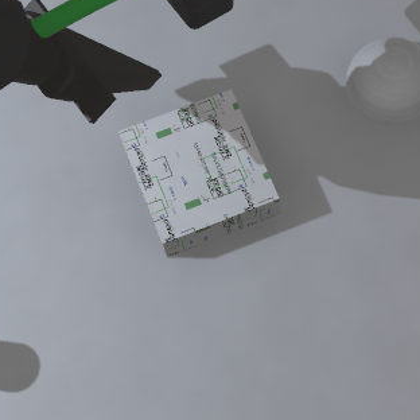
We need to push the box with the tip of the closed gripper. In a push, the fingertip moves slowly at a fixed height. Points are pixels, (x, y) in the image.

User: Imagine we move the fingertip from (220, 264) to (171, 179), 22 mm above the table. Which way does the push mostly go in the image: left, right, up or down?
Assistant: up

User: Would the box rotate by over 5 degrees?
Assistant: Yes
